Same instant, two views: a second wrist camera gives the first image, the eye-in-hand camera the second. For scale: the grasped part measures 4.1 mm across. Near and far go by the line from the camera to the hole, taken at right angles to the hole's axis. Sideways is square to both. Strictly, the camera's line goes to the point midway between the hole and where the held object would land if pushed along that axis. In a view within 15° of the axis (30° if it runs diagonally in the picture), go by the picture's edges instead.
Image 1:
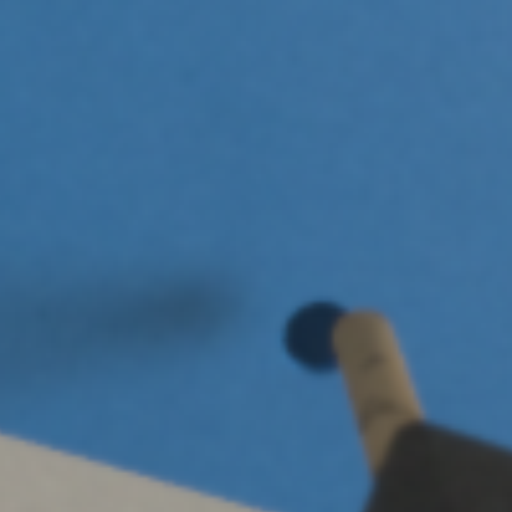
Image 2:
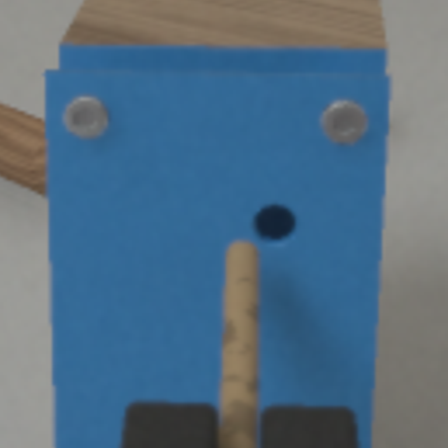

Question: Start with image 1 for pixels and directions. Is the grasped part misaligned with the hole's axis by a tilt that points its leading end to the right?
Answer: yes
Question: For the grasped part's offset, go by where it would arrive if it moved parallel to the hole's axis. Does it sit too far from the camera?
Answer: No.
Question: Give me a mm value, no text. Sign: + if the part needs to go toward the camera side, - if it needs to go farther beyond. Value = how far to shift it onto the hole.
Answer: -3
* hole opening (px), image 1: [320, 339]
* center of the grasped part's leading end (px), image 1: [362, 336]
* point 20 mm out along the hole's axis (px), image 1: [378, 444]
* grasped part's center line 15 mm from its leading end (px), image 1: [389, 418]
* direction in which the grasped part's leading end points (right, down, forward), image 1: [0.04, -0.21, 0.98]
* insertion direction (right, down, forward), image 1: [-0.06, -0.20, 0.98]
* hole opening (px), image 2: [275, 225]
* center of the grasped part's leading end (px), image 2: [242, 254]
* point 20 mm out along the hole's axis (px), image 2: [271, 284]
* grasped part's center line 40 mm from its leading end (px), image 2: [239, 426]
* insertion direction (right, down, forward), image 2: [0.14, -0.38, 0.91]
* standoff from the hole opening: 10 mm
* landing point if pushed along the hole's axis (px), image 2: [245, 226]
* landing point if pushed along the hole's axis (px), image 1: [334, 290]
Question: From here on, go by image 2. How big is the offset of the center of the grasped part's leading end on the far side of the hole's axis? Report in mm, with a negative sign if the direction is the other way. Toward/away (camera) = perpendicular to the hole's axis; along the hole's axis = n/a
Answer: 0
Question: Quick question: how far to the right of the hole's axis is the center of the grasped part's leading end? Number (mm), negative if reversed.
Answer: -4
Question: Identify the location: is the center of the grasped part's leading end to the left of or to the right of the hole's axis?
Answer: left
